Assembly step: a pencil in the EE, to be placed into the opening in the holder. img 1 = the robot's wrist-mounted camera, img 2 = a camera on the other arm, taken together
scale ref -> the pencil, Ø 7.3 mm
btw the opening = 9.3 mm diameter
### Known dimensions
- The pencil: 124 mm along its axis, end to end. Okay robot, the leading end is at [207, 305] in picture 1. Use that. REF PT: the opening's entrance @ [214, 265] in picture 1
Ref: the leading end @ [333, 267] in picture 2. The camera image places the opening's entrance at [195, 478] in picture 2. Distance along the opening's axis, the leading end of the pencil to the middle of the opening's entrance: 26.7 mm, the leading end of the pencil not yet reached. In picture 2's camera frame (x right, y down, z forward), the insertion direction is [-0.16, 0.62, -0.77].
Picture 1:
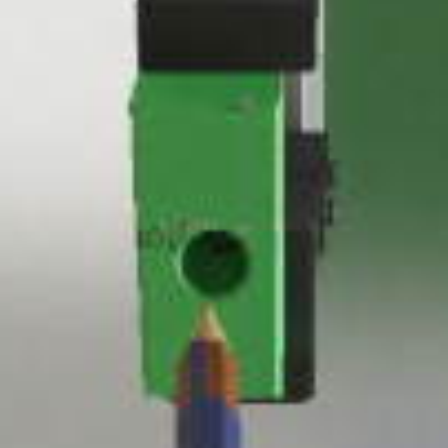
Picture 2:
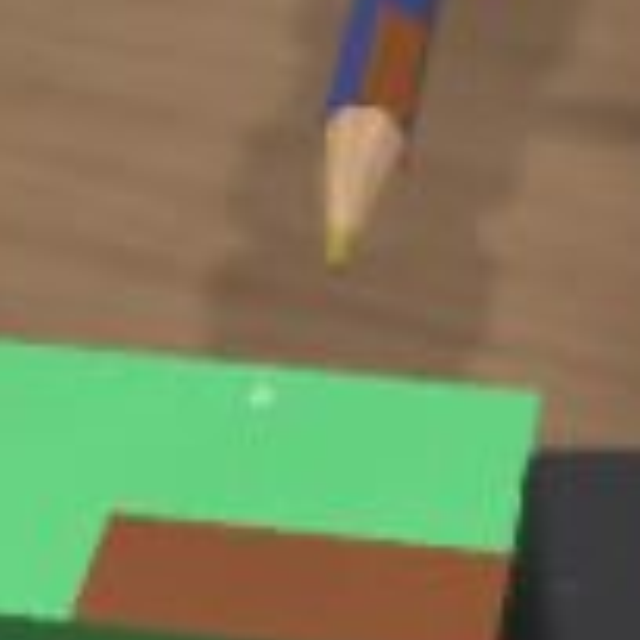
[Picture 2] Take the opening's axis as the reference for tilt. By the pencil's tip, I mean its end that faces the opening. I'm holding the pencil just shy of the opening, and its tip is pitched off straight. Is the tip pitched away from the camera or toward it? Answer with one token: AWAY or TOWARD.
AWAY
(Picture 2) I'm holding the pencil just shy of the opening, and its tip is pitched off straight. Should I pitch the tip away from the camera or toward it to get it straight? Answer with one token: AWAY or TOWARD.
TOWARD
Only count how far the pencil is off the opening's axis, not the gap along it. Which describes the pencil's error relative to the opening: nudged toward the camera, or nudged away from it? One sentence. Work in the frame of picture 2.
It's nudged toward the camera.
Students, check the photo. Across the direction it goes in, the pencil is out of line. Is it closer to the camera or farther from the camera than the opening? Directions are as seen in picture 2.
Closer
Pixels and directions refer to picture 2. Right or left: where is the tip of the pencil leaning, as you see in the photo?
right
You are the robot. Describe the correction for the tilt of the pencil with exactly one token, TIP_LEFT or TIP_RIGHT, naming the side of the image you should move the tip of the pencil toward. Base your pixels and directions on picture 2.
TIP_LEFT
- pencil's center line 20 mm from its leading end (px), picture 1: [207, 374]
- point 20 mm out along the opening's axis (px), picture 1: [206, 320]
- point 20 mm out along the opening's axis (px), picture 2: [251, 316]
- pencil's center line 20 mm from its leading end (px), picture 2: [367, 124]
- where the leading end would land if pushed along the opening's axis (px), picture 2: [267, 478]
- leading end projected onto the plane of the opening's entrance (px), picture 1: [216, 231]
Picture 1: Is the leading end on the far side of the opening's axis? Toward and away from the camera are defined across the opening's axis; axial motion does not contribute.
no
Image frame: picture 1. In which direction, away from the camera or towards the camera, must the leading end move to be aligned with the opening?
away
